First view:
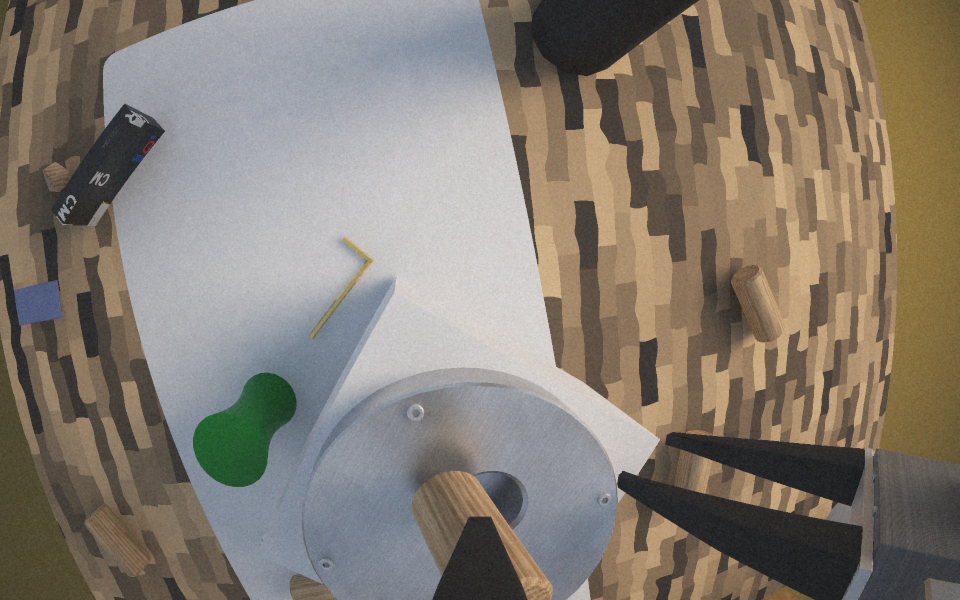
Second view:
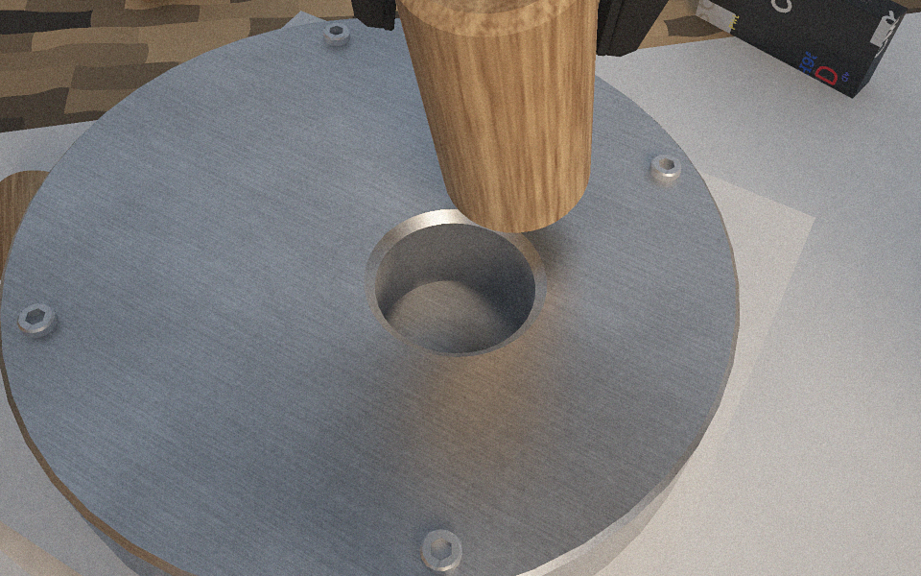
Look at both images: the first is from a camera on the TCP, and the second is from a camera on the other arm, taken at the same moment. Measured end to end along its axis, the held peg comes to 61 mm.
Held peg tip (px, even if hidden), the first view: x=445, y=497
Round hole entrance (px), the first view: x=488, y=506
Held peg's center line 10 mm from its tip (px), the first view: x=454, y=513
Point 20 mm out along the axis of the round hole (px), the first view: x=497, y=532
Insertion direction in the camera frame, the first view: [-0.17, -0.12, 0.98]
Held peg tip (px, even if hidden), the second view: x=516, y=171
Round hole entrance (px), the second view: x=455, y=278
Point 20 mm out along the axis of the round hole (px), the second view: x=459, y=209
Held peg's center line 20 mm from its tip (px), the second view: x=510, y=113
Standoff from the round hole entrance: 9.8 mm
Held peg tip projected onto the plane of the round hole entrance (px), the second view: x=512, y=204
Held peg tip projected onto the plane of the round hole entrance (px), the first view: x=443, y=485

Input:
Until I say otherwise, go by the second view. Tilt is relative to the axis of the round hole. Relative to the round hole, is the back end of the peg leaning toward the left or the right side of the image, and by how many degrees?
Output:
Toward the left side, 7 degrees

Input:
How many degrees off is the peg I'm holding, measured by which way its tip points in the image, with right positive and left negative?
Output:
7°

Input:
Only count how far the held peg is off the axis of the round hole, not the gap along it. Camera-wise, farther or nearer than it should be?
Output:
Farther

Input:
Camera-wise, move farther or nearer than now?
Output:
Nearer

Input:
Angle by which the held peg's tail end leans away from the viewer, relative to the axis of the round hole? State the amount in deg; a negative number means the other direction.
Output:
-14

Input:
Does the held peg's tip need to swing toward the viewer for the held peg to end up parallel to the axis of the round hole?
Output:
Yes
